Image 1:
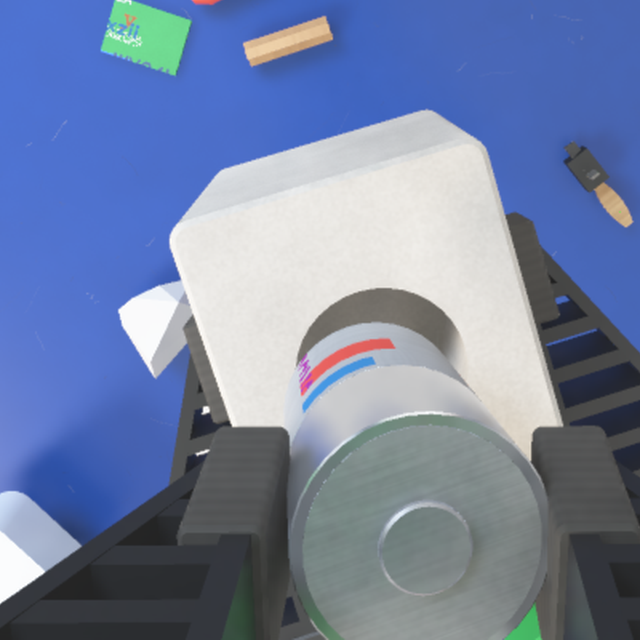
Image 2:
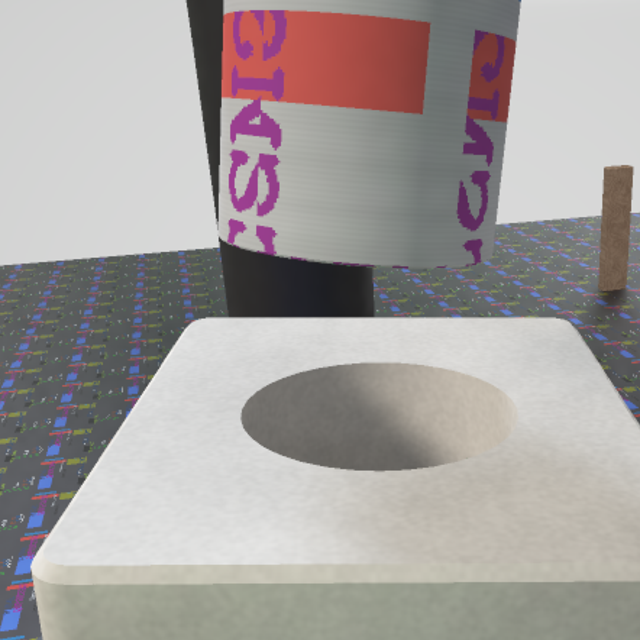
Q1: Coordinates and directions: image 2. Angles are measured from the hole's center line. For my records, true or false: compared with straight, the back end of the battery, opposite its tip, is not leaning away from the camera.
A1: False
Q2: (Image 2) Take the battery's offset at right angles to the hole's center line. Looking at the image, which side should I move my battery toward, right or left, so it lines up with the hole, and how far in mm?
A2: Right, 2 mm
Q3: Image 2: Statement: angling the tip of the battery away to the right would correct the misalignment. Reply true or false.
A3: true
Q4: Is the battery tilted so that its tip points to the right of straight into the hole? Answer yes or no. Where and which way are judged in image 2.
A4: no
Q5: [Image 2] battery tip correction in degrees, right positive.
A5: 4.6
